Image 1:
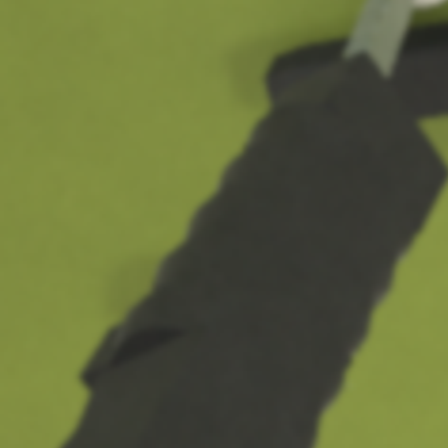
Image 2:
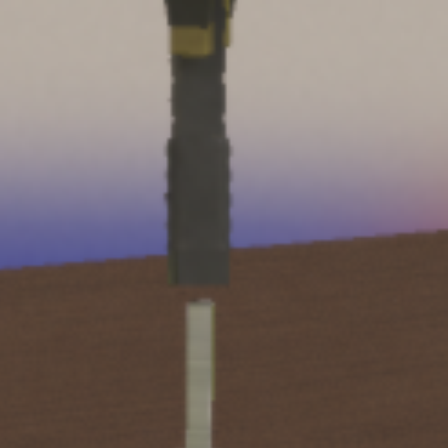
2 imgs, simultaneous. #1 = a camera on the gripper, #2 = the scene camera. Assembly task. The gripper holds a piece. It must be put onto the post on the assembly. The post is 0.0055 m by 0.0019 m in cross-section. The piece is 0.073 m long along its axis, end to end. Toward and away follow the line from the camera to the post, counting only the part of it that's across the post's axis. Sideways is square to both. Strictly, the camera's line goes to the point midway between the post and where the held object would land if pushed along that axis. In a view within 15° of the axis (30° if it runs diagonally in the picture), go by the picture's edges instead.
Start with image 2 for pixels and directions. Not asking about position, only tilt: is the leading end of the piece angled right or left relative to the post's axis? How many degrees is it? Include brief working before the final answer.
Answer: Leading end at (199, 286)
30 mm back along its center line: (198, 151)
If it were straight, that would be at (200, 152)
The difference has a component of 2.5 px left
At about 4.49 px/mm, that's 2.5 / 4.49 = 0.6 mm
Its back end leans asin(0.6 / 30) = 1° that way, so its leading end points right
Answer: 1 degree right

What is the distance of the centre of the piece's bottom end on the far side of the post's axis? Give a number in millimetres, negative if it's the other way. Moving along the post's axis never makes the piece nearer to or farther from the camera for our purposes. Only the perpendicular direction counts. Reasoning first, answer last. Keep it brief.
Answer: Image 2: leading end at (199, 286), post at (200, 301)
Image 1: leading end at (366, 131), post at (350, 110)
Let g be the gap along the axis, d the offset away from image 2's camera, and s the offset to the right in image 2
s ≈ -0.5 mm
In image 2 it looks 3.3 mm out along the axis: 0.98 g + 0.2 d = 3.3
In image 1 it looks 1.7 mm across the axis (right is positive): -0.79 d - 0.62 s = 1.7
Solving: g = 3.7 mm, d = -1.8 mm
Answer: -1.8

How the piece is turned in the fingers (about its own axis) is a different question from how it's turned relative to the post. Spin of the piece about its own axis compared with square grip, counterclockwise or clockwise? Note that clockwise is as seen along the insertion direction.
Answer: Counterclockwise

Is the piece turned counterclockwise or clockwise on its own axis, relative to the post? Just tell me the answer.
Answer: Counterclockwise

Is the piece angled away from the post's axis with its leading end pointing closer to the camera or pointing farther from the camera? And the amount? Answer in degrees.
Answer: 10 degrees closer
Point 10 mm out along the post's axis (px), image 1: (328, 171)
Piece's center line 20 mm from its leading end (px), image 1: (275, 286)
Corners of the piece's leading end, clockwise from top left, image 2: (167, 286), (220, 285), (230, 286), (177, 286)
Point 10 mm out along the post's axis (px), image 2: (201, 257)
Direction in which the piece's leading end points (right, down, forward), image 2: [0.00, 1.00, -0.06]
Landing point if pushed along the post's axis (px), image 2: (198, 302)
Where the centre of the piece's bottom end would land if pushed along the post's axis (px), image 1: (374, 110)

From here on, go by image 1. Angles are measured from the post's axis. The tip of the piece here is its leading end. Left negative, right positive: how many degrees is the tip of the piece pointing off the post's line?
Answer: 7°

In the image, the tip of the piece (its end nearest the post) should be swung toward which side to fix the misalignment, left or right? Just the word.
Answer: left
